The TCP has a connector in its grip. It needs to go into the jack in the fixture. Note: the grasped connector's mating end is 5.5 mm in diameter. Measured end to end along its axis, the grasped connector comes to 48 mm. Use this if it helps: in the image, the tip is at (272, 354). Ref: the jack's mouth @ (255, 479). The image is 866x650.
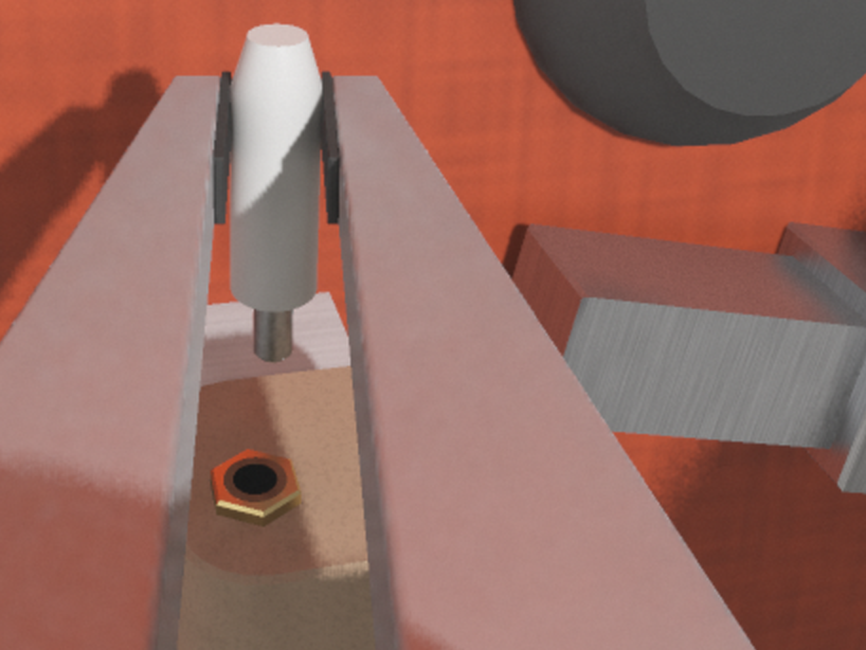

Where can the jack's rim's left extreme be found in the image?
(232, 479)
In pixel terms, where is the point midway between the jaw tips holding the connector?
(276, 100)
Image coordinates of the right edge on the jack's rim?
(277, 479)
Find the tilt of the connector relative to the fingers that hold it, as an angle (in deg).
91°
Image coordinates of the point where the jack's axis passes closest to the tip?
(254, 424)
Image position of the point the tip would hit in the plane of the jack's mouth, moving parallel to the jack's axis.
(272, 405)
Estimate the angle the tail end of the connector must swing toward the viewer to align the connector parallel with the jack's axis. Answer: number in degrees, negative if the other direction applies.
-2
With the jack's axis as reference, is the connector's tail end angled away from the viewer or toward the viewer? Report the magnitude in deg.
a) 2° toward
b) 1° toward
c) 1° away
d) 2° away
a
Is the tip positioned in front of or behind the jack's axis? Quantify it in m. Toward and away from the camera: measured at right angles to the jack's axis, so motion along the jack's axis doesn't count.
Behind, 0.015 m
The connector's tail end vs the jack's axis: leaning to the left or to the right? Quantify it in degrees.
Right, 1°
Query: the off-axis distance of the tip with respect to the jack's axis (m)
0.015 m
